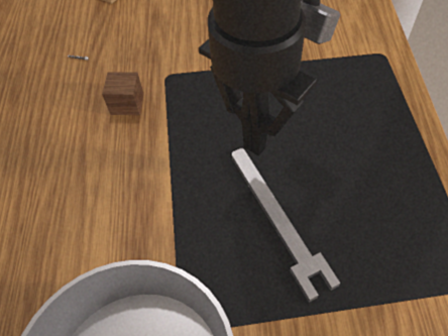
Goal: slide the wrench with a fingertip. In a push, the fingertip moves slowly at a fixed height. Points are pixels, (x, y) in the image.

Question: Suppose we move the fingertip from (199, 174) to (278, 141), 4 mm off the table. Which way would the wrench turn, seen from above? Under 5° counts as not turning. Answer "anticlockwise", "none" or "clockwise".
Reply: clockwise
